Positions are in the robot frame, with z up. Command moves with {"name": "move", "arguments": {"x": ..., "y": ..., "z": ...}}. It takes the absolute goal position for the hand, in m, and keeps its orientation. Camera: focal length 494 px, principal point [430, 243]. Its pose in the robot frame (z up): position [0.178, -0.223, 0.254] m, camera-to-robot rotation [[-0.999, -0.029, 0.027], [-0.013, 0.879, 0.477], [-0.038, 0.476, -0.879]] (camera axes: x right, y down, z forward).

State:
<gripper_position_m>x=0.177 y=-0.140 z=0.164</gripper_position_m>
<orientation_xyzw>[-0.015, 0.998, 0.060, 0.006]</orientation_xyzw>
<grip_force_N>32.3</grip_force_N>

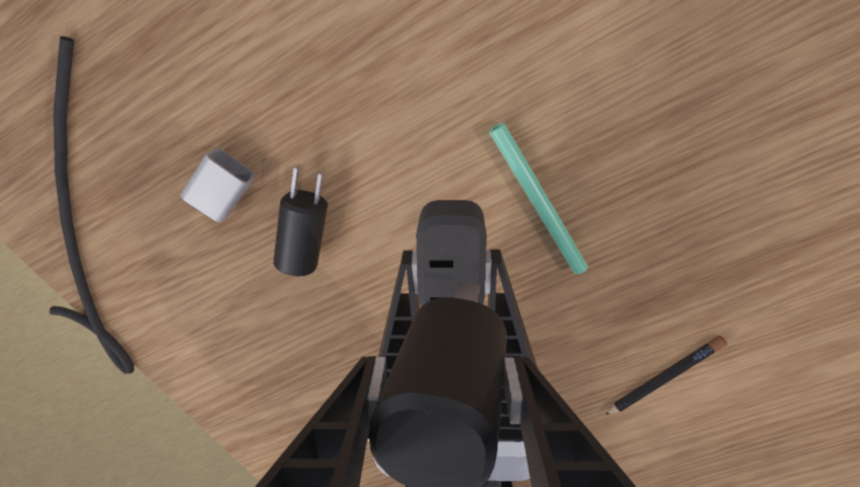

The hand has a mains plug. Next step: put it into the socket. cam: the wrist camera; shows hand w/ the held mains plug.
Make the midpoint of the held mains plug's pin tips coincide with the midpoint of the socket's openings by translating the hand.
{"name": "move", "arguments": {"x": 0.185, "y": -0.144, "z": 0.159}}
